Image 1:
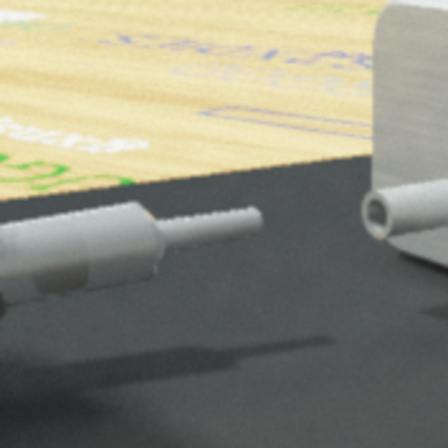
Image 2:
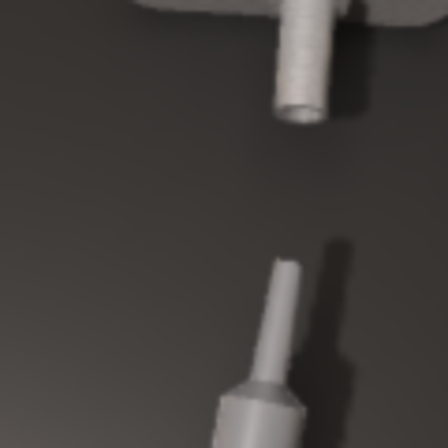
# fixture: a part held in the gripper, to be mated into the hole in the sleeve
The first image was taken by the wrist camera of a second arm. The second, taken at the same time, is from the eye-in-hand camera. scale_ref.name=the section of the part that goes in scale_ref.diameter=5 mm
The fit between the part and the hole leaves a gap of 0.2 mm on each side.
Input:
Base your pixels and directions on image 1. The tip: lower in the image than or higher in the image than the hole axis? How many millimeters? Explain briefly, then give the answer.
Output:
Tip at (256, 221), hole at (376, 214)
Gap along the axis ≈ 23.2 mm
Pushed straight in, it lands at (377, 202)
Its miss has a component of 12.4 px toward the top of the picture
Scale that way ≈ 6.19 px/mm
Offset = 12.4 / 6.19 = 2.0 mm
Answer: higher, 2.0 mm
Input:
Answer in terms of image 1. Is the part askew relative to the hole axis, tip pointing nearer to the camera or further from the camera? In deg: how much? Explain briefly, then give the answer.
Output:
If it were straight, the part would be seen about 58° from end-on
It's seen about 64° from end-on
Its back end leans 64 - 58 = 6° further from the camera, so its tip points nearer to the camera
Answer: nearer, 6°
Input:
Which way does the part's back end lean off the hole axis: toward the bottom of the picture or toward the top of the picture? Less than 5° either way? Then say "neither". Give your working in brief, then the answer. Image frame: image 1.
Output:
Tip at (256, 221)
30 mm back along its center line: (79, 252)
If it were straight, that would be at (86, 248)
The difference has a component of 3.5 px toward the bottom of the picture
At about 6.67 px/mm, that's 3.5 / 6.67 = 0.5 mm
Its back end leans asin(0.5 / 30) = 1° that way, so its tip points toward the top of the picture
Answer: neither
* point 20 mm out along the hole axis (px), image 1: (273, 231)
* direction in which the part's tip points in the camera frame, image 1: [0.95, -0.14, 0.29]
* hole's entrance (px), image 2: (300, 114)
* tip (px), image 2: (289, 263)
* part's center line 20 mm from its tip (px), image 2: (263, 404)
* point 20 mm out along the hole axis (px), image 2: (290, 245)
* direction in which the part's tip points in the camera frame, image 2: [0.18, -0.98, 0.03]
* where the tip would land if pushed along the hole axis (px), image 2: (301, 109)
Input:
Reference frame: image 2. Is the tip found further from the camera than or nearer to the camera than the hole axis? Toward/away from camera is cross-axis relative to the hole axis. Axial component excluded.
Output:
nearer
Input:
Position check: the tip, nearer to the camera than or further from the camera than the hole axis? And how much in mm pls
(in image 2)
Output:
nearer, 2.1 mm
